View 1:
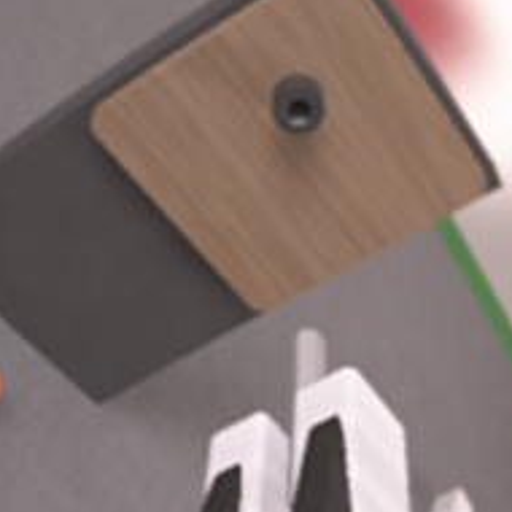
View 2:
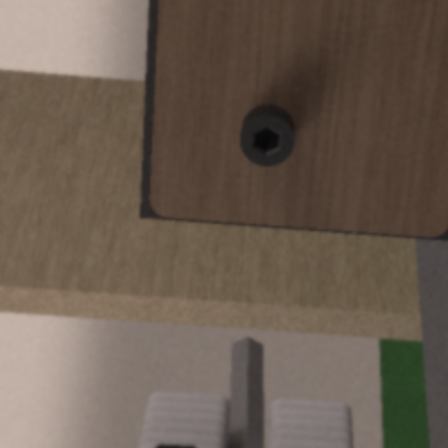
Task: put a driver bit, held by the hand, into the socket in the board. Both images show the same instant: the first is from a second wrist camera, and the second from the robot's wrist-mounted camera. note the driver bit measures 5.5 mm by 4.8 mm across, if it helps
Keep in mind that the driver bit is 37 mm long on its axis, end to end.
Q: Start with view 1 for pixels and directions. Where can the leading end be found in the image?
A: (307, 339)

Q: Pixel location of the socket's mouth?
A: (298, 111)

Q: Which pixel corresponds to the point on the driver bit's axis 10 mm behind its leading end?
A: (307, 380)

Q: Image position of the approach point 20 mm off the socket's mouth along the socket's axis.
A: (300, 152)

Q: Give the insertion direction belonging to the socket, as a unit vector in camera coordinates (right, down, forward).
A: [-0.08, -0.71, 0.70]

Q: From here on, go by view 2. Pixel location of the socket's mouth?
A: (267, 141)

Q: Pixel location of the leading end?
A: (246, 350)

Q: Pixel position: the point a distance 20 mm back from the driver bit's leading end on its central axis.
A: (245, 435)

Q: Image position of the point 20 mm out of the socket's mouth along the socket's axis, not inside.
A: (264, 174)

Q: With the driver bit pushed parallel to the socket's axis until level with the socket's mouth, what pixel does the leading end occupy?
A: (263, 145)

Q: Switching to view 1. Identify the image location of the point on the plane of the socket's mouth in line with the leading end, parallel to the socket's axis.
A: (298, 106)

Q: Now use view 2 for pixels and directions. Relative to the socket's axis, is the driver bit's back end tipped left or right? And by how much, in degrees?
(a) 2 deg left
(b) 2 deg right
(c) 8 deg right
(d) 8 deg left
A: b

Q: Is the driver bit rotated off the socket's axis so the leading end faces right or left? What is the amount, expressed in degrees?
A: left, 2 deg

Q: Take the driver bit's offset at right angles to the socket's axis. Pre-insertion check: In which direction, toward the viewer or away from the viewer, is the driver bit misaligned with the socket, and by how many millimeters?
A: Away from the viewer, 1 mm

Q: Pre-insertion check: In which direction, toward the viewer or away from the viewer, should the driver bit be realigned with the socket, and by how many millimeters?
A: Toward the viewer, 1 mm
